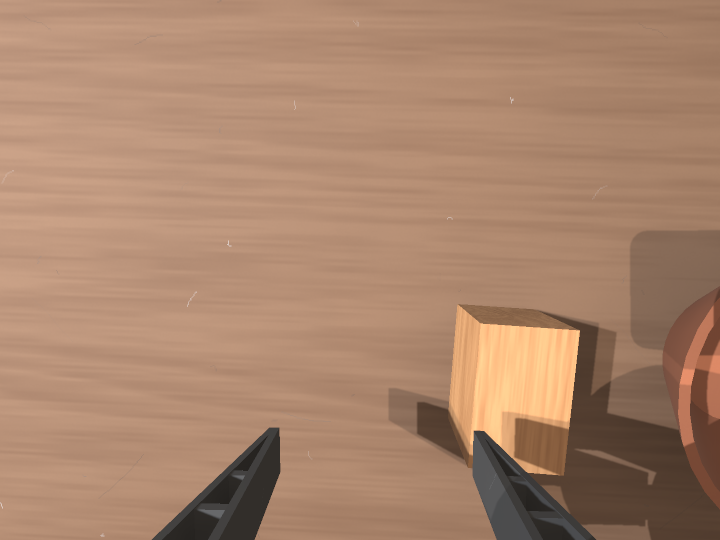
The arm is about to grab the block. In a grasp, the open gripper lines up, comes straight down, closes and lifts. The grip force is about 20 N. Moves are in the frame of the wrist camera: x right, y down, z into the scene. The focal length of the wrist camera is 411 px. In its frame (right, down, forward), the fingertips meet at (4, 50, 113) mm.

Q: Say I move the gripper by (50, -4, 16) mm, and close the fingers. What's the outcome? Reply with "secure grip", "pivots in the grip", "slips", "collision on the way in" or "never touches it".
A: never touches it

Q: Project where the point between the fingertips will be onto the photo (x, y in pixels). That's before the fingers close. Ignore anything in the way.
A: (534, 415)

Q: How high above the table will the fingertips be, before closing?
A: 40 mm

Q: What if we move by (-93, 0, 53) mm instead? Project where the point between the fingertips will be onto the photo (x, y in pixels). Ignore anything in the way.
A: (140, 393)

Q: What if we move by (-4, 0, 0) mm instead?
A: (360, 451)
